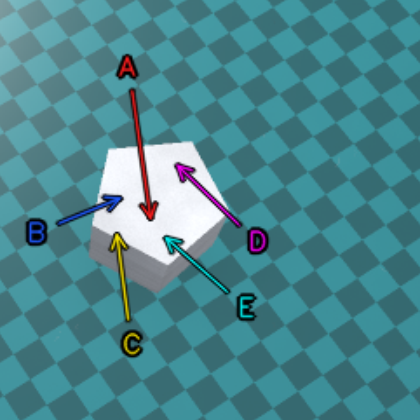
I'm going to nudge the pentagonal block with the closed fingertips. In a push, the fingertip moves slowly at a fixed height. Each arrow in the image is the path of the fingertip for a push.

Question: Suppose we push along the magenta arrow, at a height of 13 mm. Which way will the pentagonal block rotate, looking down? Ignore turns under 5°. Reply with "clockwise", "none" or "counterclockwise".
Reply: counterclockwise
